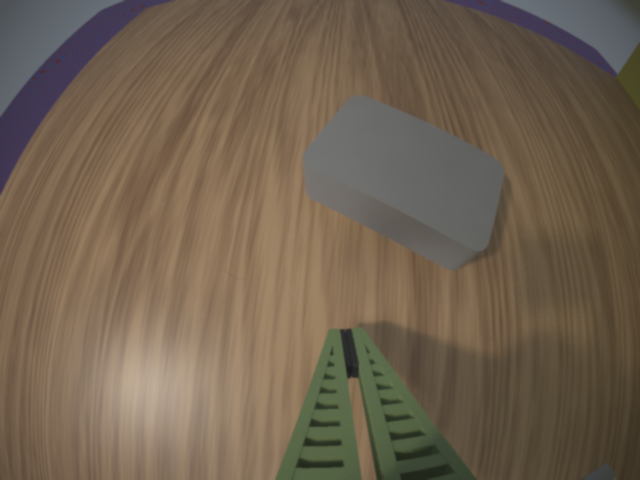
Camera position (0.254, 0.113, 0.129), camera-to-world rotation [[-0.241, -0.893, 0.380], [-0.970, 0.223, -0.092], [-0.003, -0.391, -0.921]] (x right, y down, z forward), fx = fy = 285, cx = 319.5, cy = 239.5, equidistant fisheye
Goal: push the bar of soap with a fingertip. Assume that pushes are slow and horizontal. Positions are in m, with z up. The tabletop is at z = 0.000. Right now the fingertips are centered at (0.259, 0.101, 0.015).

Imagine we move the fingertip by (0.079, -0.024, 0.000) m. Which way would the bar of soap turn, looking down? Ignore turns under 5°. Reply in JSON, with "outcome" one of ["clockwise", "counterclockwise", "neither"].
{"outcome": "clockwise"}

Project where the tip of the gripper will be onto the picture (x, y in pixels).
(348, 164)

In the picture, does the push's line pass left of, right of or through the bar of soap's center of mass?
Left of it
